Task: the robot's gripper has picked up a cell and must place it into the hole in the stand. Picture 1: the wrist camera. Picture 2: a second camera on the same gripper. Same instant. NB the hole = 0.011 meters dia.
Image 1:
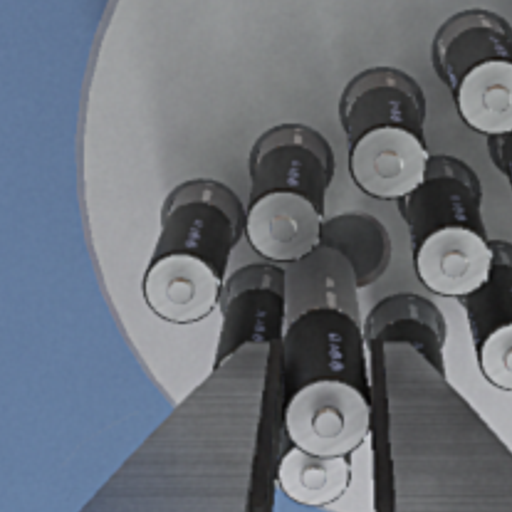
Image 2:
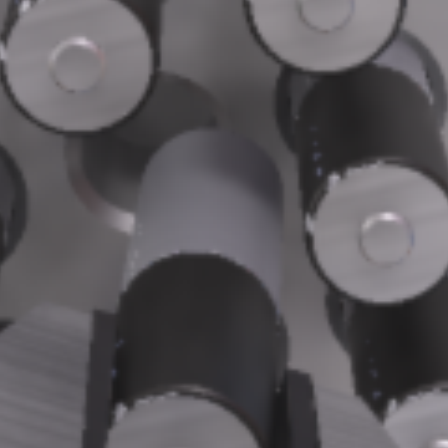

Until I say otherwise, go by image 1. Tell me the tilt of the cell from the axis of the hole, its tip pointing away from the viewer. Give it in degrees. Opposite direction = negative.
1

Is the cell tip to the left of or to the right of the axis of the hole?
Left

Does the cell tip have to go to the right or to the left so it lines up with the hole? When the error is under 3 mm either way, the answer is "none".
Right

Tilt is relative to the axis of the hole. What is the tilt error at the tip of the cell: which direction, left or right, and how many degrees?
Left, 2°

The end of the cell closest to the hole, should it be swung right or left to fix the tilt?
It should be swung right.

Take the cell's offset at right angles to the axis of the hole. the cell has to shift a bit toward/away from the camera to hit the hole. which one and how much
toward, 1 mm

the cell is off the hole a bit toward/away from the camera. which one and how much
away, 1 mm
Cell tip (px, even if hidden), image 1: [319, 278]
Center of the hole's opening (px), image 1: [349, 249]
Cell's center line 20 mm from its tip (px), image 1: [322, 333]
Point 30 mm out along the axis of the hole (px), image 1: [350, 332]
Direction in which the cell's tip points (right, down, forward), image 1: [-0.04, -0.22, 0.98]
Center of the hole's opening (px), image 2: [150, 153]
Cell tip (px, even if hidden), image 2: [212, 195]
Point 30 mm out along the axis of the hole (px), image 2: [141, 310]
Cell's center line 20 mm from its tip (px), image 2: [199, 304]
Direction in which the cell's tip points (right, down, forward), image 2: [0.04, -0.21, 0.98]
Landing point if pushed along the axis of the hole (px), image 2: [211, 155]
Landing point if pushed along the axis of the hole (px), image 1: [320, 257]
